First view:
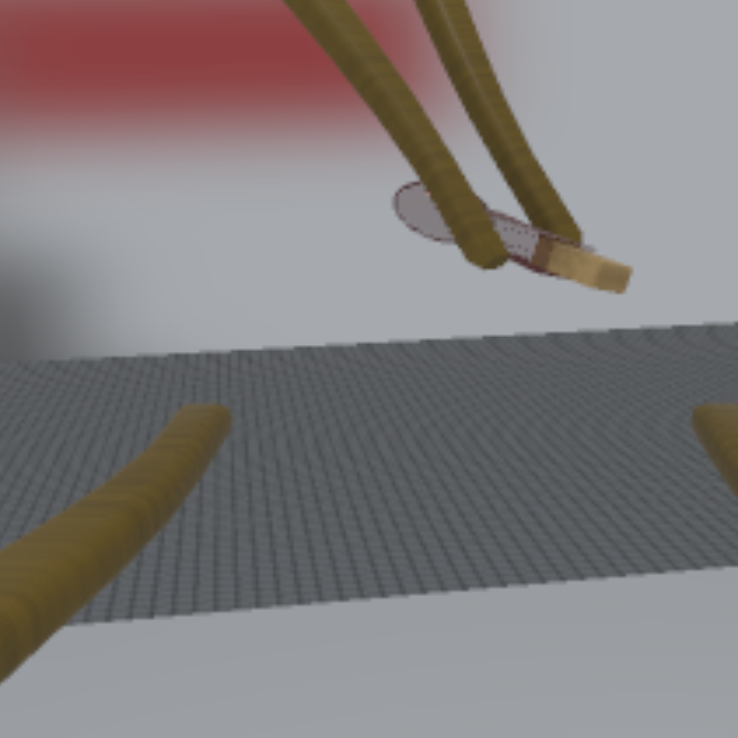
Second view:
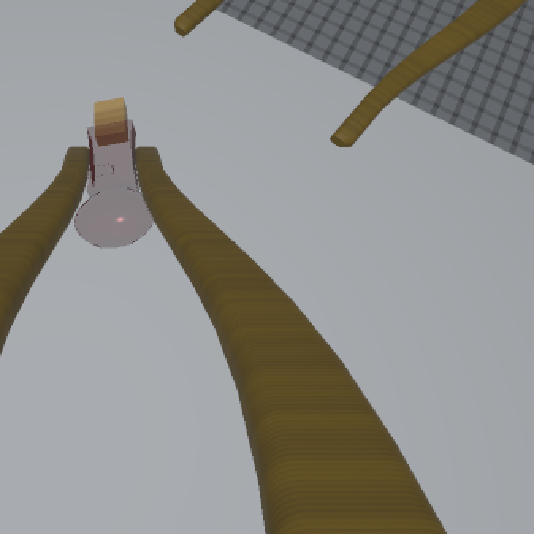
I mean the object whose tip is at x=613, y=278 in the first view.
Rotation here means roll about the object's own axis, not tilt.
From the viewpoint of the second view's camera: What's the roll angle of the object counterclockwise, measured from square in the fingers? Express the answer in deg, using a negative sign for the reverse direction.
13.8
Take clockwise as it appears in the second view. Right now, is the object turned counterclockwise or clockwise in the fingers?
counterclockwise
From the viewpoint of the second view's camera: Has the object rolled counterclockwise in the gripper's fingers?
yes
